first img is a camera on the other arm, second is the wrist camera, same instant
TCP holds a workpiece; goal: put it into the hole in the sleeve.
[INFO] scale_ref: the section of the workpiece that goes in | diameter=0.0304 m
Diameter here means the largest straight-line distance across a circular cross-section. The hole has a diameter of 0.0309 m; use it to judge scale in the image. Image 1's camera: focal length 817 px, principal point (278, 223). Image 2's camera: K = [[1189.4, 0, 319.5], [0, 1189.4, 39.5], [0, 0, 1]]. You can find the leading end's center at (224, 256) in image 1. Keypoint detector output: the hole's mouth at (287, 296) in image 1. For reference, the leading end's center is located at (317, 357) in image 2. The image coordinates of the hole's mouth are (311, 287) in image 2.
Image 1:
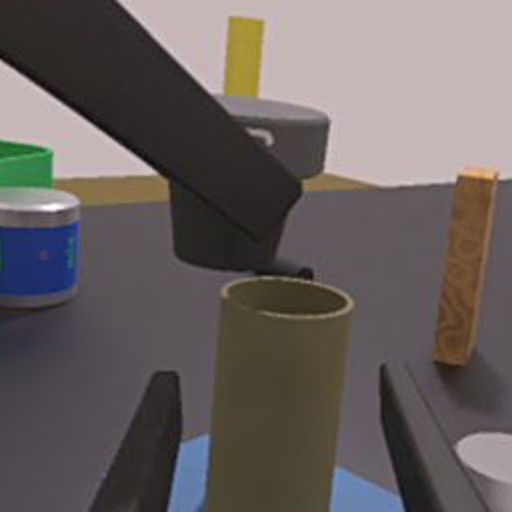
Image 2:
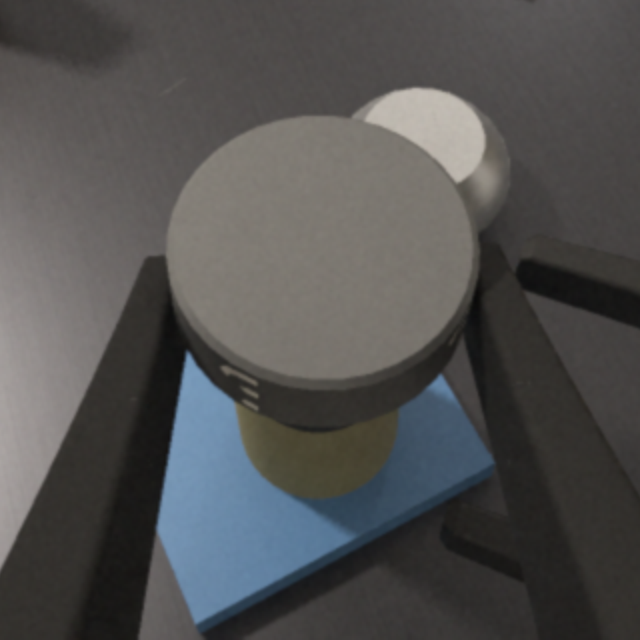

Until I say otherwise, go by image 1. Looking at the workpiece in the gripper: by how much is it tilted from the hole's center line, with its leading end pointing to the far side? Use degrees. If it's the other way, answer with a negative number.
2

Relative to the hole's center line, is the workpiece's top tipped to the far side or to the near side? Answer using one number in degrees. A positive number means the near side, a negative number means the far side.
2
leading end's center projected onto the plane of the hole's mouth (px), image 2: (318, 386)

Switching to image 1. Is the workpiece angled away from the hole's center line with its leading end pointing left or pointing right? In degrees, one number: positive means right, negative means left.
-1
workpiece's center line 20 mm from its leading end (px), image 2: (320, 297)
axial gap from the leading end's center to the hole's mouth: 11.0 mm
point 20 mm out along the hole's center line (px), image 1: (294, 220)
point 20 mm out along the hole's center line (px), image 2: (308, 229)
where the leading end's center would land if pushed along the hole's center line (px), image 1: (220, 299)
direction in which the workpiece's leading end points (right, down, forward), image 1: [-0.12, 0.96, 0.24]

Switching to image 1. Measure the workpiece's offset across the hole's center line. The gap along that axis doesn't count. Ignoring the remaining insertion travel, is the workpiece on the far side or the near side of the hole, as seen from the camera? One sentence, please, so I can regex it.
It is on the near side.

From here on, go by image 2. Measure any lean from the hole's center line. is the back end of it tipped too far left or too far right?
right

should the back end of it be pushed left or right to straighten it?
left
